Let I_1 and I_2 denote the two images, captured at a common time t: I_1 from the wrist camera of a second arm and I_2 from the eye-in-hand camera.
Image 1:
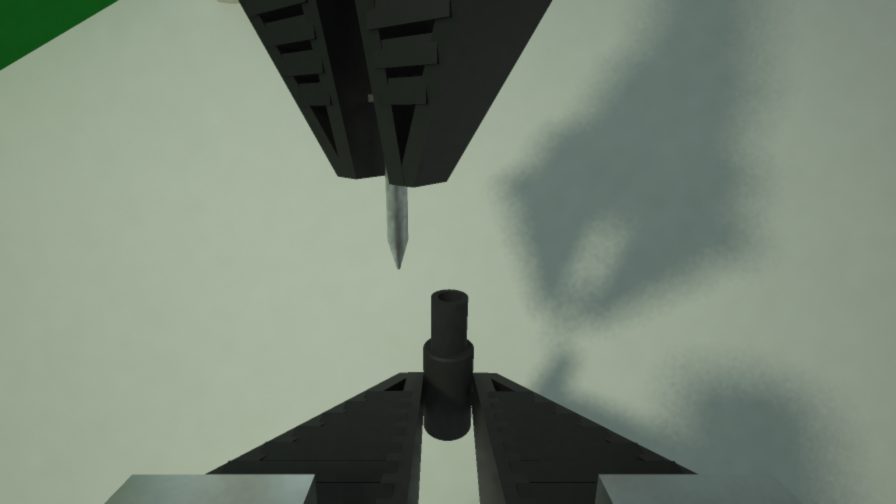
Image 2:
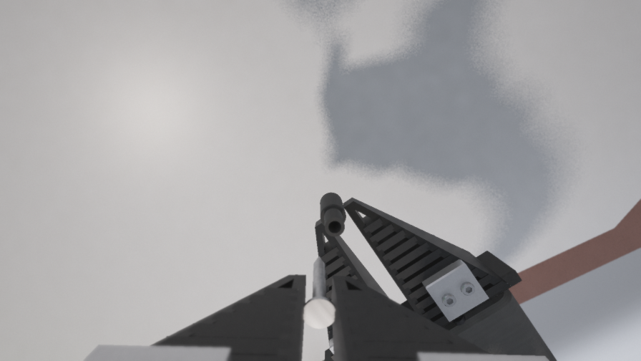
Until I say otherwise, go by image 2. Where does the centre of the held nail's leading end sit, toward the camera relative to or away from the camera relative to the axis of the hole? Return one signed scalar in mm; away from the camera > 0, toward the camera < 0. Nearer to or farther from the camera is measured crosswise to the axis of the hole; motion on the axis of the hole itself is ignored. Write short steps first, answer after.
Image 2: leading end at [318, 257], hole at [334, 227]
Image 1: leading end at [398, 269], hole at [449, 296]
Let g be the gap along the axis, d the offset away from image 2's camera, and s the offset to the right in image 2
s ≈ -6.2 mm
In image 2 it looks 9.0 mm out along the axis: 0.37 g + 0.93 d + 0.08 s = 9.0
In image 1 it looks 4.7 mm out along the axis: 0.91 g - 0.36 d - 0.21 s = 4.7
Solving: g = 6.7 mm, d = 7.5 mm
Answer: 7.5
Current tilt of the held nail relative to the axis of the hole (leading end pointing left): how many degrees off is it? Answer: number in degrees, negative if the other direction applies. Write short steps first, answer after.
Leading end at [318, 257]
20 mm back along its center line: [319, 292]
If it were straight, that would be at [319, 292]
The difference has a component of 0.0 px right
At about 3.76 px/mm, that's 0.0 / 3.76 = 0.0 mm
Its tail end leans asin(0.0 / 20) = 0° that way
Answer: 0
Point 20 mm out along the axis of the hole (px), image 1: [451, 191]
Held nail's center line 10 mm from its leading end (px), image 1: [397, 213]
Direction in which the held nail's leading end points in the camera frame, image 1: [-0.02, 0.95, 0.32]
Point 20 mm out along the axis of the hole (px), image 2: [338, 253]
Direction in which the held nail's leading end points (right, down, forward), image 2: [-0.01, -0.21, 0.98]
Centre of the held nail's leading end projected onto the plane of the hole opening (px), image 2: [318, 248]
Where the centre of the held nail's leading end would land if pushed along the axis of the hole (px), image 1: [399, 303]
